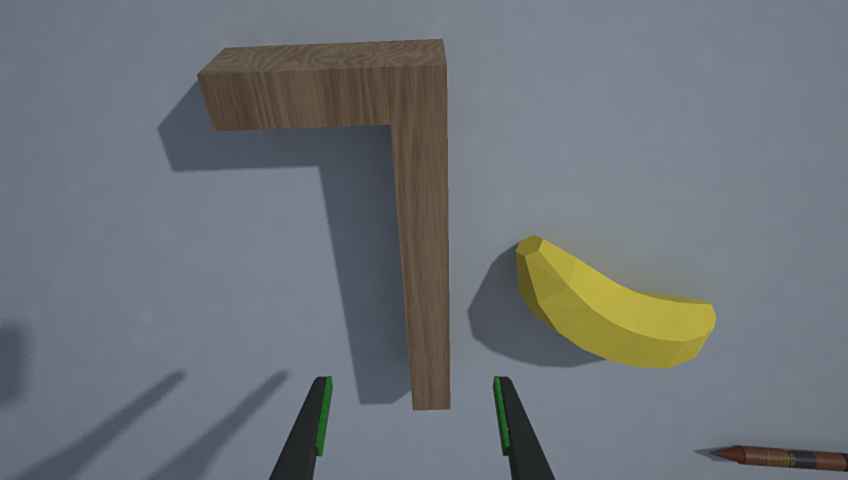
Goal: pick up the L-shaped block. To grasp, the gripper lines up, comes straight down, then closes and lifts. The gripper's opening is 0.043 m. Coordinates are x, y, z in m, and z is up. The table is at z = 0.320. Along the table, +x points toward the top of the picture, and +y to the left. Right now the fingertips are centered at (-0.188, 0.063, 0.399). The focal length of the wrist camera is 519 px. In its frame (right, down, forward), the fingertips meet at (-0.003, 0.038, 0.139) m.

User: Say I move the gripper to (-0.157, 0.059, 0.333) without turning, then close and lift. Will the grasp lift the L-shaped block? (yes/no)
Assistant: yes

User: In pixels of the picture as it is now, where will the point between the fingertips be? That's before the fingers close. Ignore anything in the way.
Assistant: (423, 161)

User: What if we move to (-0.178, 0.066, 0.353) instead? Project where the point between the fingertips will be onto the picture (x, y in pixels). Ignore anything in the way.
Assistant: (403, 246)

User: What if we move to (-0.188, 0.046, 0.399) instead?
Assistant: (476, 380)

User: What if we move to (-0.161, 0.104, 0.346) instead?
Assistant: (282, 191)

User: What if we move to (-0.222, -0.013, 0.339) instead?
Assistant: (604, 312)
